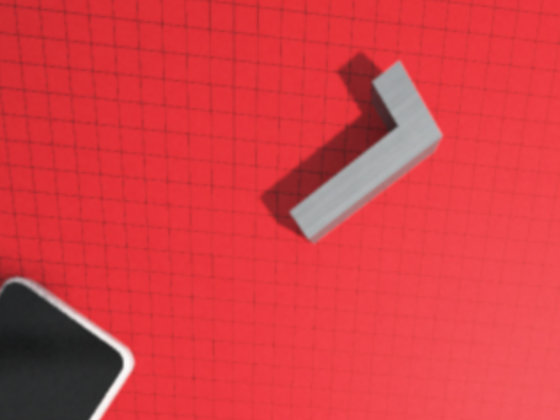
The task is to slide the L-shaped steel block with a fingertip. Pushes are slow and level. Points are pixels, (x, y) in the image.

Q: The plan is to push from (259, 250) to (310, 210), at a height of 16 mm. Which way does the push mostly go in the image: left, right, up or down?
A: right

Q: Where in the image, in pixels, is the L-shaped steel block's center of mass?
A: (371, 164)

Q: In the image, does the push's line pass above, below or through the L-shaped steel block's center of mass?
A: Through it

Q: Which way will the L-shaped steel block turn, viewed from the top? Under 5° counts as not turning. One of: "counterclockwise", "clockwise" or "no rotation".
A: no rotation
